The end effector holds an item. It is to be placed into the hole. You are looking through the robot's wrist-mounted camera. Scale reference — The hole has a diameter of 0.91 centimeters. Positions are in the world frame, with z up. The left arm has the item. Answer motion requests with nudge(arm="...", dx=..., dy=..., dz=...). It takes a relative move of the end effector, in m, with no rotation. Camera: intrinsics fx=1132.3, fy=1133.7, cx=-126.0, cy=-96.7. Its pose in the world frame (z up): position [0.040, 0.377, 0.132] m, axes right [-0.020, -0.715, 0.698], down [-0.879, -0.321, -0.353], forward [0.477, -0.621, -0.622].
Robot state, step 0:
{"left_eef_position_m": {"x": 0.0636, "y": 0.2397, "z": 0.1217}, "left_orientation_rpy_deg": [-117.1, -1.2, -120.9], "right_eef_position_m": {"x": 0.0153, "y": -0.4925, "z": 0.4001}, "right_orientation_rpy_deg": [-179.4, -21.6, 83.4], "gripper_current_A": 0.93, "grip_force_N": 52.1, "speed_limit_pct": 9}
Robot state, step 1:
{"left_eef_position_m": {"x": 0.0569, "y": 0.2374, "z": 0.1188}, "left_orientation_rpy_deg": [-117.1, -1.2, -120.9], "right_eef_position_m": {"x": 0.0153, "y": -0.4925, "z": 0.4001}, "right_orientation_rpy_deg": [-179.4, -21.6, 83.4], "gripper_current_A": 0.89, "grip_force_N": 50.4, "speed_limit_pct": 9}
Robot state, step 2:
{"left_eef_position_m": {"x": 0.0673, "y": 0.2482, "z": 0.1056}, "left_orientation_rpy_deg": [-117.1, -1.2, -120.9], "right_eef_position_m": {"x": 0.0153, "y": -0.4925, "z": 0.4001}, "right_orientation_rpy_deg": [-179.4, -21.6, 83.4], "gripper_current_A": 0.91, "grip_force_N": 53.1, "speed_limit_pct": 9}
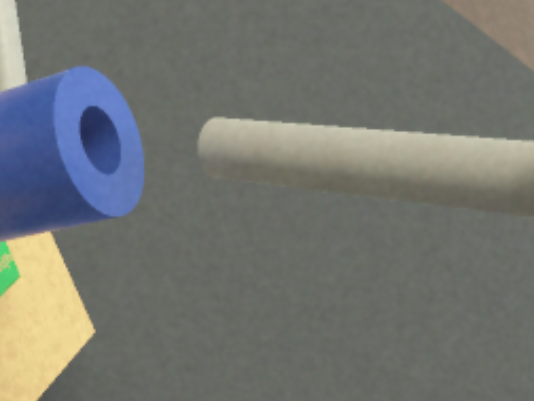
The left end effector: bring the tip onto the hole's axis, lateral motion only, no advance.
nudge(arm="left", dx=0.0020, dy=0.0087, dz=0.0000)
